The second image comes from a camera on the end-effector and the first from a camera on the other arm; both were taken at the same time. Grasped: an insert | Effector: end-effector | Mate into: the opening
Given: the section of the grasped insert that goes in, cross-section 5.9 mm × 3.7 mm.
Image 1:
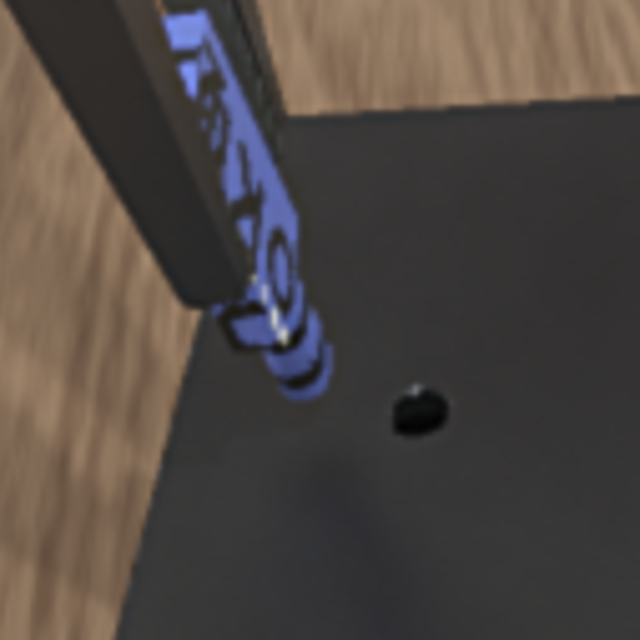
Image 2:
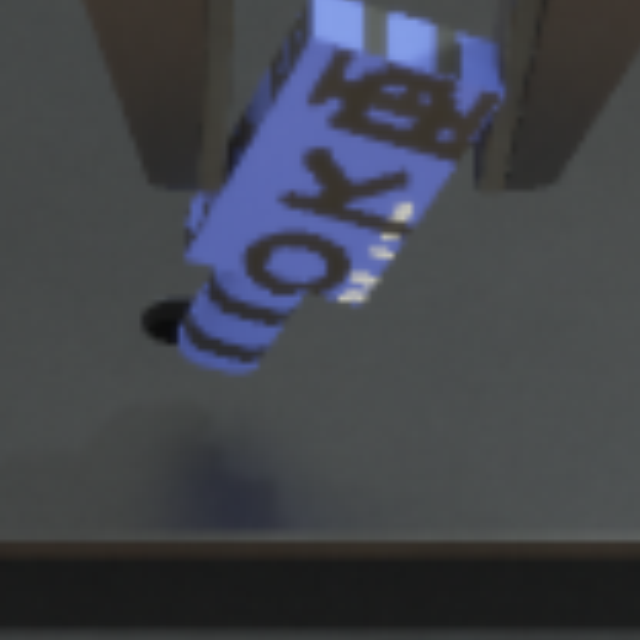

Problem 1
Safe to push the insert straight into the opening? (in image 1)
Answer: Not yet. Tilt the insert's tail end 10 degrees right and 18 degrees away from the camera, pivoting on its bottom. Roll it 3 degrees counterclockwise, as seen from its tail end. Shift the insert 7.9 mm right. Then push it straight in.
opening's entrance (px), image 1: (419, 412)
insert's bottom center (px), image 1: (306, 370)
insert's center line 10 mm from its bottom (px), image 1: (266, 286)
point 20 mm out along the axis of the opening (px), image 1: (385, 182)
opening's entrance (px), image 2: (188, 319)
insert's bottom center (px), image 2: (217, 347)
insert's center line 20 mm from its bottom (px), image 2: (333, 162)
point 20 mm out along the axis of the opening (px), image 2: (193, 105)
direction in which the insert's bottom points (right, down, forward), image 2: [-0.32, 0.54, 0.78]
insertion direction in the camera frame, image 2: [0.00, 0.67, 0.75]
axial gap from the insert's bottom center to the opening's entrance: 5.5 mm
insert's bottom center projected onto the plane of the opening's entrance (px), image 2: (215, 401)
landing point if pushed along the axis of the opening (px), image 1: (317, 429)
